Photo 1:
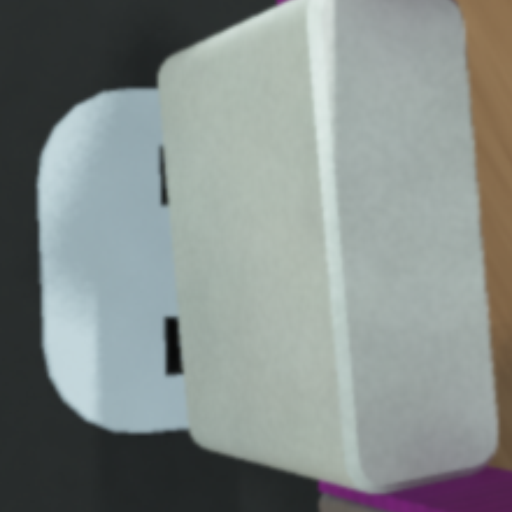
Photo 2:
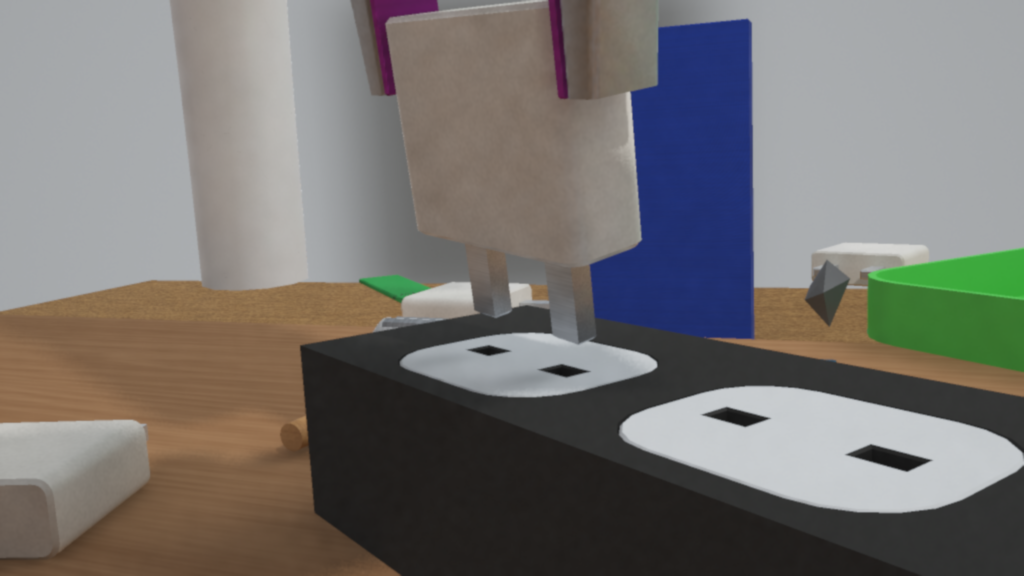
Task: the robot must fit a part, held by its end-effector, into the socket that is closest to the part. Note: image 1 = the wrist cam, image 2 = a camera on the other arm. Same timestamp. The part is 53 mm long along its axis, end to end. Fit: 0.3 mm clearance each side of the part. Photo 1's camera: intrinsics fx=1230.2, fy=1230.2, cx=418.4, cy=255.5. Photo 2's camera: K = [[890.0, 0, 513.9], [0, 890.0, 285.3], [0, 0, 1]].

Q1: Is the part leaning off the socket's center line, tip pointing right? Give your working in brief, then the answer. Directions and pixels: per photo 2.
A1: Tip at (531, 324)
50 mm back along its center line: (496, 28)
If it were straight, that would be at (518, 29)
The difference has a component of 21.3 px left
At about 6.2 px/mm, that's 21.3 / 6.2 = 3.4 mm
Its rear end leans asin(3.4 / 50) = 4° that way, so its tip points right
Answer: Yes
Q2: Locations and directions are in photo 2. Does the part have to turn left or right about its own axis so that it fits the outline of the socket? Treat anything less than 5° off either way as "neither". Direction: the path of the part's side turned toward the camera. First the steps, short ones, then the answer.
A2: Across its tip, its midline runs from (523, 328) to (540, 321)
Matched to the socket, that would run from (522, 328) to (540, 321)
So it's rolled about 2° right
Answer: neither
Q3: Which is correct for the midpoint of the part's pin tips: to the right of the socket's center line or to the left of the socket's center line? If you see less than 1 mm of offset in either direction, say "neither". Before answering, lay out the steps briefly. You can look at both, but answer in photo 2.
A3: Tip at (531, 324), socket at (524, 359)
Gap along the axis ≈ 6.3 mm
Pushed straight in, it lands at (533, 360)
Its miss has a component of 9.3 px right
Scale that way ≈ 5.69 px/mm
Offset = 9.3 / 5.69 = 1.6 mm
Answer: Right
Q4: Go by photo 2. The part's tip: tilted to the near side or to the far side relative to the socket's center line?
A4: Far side
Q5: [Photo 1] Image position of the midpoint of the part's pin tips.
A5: (186, 253)
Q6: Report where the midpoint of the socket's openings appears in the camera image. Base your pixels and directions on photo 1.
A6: (183, 260)
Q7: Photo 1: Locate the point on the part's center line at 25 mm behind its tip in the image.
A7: (272, 245)
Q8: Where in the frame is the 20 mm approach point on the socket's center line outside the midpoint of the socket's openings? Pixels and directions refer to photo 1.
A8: (221, 273)
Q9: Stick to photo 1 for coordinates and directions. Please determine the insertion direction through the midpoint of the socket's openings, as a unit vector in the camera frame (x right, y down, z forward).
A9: [-0.39, -0.07, 0.92]
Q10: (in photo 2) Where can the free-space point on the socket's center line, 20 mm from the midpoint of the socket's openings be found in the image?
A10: (518, 247)
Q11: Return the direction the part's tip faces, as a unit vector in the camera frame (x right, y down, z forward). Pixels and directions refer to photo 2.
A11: [0.12, 0.94, 0.31]
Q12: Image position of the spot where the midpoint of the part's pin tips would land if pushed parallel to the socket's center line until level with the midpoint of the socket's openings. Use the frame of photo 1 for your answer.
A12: (175, 249)
